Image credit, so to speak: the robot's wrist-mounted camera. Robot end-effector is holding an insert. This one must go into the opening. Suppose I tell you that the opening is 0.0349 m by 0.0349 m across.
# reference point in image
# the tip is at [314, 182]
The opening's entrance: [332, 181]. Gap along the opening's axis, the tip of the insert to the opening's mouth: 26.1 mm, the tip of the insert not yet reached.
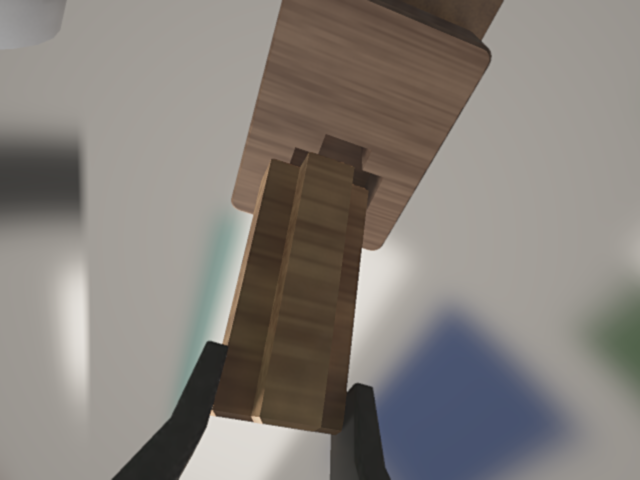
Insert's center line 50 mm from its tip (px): [286, 345]
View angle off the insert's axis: 58°
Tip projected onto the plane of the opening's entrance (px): [318, 145]

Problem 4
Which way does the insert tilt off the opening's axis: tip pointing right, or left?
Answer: Right

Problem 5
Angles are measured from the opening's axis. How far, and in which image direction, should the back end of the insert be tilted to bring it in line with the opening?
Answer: 4° to the right

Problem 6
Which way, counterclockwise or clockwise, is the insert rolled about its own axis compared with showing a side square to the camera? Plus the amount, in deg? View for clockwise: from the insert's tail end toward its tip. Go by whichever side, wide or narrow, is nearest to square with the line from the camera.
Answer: Clockwise, 14°

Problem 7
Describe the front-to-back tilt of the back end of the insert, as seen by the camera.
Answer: Leaning away from the camera
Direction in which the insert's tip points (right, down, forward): [0.14, -0.90, 0.42]

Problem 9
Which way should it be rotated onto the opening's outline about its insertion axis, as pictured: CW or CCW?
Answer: CCW

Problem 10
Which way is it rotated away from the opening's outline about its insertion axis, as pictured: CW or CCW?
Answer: CW
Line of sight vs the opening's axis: 31°
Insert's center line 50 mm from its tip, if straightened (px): [300, 303]

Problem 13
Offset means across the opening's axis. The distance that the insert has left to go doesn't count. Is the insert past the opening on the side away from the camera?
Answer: No

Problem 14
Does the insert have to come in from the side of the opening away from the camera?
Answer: No
